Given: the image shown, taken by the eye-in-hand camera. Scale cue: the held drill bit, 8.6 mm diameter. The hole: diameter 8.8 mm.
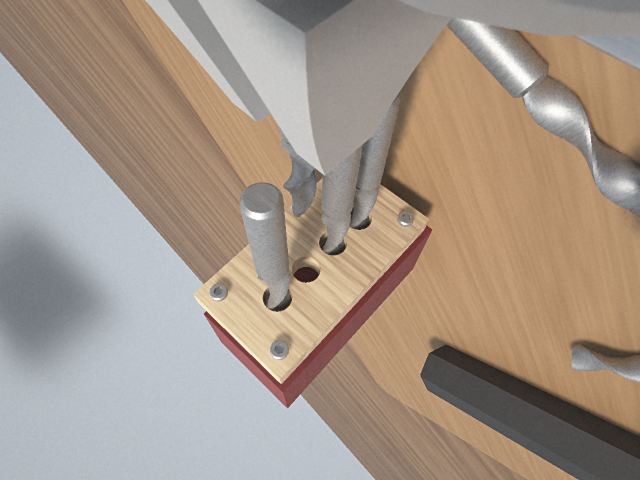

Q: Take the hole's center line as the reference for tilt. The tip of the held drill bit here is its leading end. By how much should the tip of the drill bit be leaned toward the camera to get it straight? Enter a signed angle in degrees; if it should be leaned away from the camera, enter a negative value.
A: 11°

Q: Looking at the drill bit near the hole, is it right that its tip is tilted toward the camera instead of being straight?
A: No

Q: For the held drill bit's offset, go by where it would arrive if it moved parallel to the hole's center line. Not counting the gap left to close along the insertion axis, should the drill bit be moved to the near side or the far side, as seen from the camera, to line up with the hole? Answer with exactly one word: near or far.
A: near

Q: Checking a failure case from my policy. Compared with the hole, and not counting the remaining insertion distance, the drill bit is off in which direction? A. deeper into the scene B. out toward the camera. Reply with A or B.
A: A

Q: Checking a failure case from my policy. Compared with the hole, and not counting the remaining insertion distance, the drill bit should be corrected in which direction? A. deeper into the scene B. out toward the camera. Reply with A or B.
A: B

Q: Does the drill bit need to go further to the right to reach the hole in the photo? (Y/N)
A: Y
